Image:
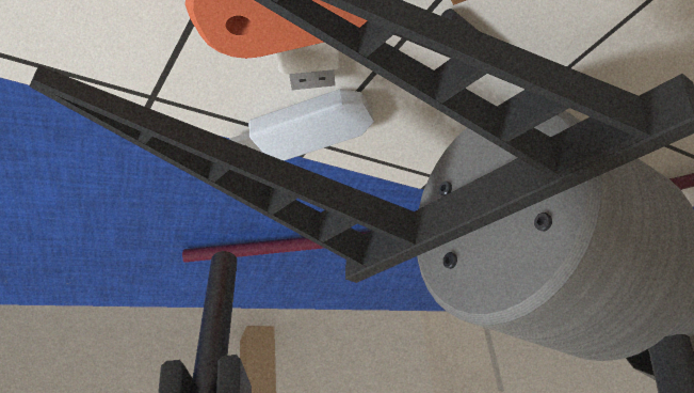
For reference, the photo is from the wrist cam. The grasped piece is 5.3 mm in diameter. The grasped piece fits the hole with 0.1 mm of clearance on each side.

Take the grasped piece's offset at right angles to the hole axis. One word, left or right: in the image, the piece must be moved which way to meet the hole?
right
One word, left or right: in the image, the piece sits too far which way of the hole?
left
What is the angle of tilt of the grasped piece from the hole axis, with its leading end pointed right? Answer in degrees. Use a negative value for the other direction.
4
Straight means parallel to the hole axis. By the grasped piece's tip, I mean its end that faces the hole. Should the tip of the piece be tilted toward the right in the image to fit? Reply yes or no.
no
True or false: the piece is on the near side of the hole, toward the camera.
False
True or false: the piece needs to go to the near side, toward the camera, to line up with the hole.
True
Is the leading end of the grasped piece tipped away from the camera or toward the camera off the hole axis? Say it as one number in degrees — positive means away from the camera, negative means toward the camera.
21
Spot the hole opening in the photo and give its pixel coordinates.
(238, 25)
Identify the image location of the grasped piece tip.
(224, 259)
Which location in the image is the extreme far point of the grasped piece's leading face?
(223, 269)
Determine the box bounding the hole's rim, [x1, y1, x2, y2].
[225, 15, 252, 35]
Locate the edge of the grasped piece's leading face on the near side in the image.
(224, 250)
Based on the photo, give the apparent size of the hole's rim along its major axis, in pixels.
27 px
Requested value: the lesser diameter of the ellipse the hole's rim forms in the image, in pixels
20 px
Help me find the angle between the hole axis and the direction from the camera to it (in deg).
42°
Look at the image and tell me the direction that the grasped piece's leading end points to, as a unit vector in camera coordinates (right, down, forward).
[-0.10, -0.53, 0.84]
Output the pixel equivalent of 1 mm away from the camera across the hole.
3.5
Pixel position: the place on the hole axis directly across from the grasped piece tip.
(237, 192)
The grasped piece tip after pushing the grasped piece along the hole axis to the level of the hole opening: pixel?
(227, 103)
